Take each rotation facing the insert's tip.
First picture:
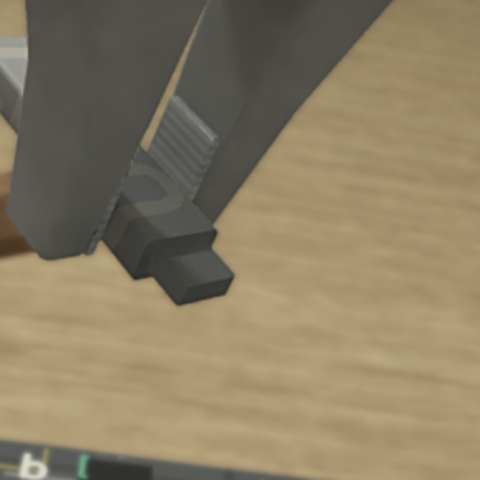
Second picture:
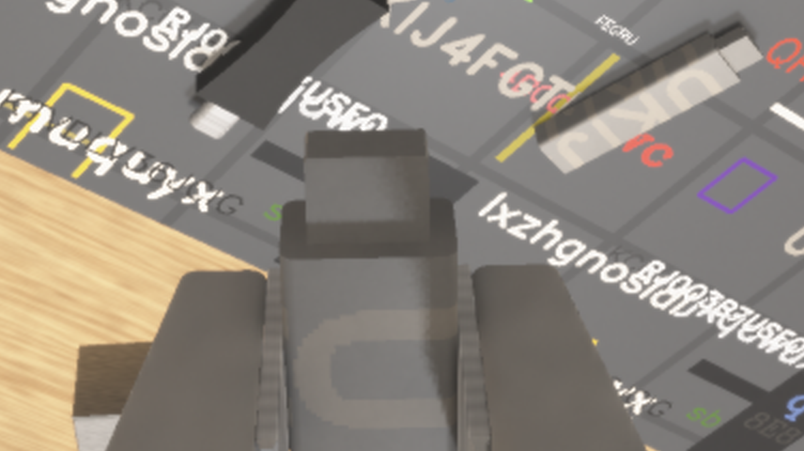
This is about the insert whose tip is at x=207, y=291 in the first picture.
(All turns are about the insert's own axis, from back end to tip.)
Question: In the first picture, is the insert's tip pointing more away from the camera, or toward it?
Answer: Toward

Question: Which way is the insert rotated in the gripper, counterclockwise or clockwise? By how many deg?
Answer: 0 degrees
